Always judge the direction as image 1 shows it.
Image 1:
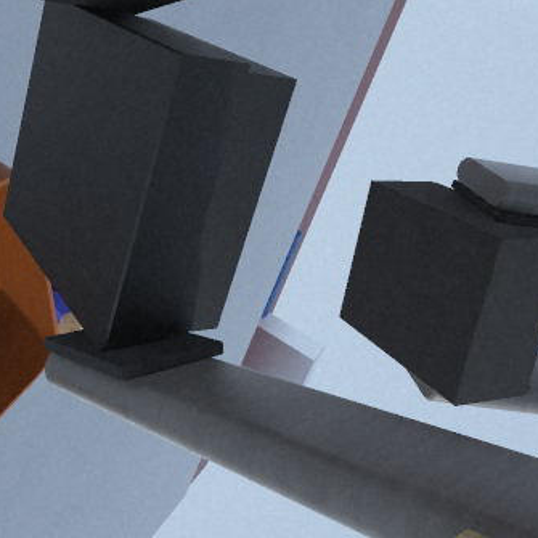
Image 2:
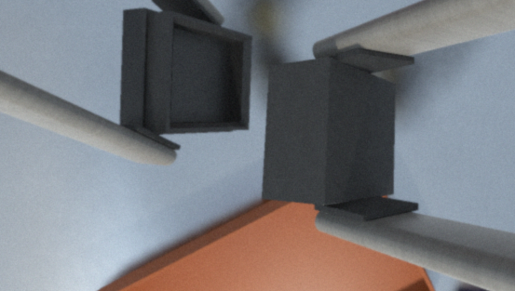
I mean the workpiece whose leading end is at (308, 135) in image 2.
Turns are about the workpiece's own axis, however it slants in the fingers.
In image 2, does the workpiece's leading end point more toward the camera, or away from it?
Away
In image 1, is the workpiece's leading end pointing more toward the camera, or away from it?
Toward
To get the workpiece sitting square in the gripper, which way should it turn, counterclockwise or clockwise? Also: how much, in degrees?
Clockwise, 4.6°
